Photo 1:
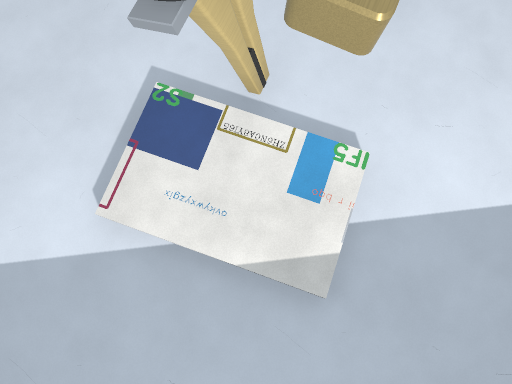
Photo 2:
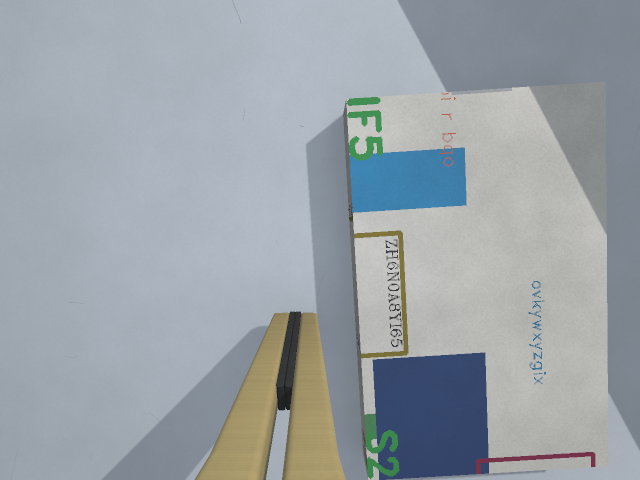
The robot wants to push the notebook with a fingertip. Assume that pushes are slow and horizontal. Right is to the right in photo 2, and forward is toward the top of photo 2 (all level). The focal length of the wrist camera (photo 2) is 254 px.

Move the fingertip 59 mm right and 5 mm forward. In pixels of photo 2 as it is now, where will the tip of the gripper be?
(441, 308)

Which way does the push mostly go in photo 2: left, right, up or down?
right

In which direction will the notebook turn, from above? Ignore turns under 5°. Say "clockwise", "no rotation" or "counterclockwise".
counterclockwise
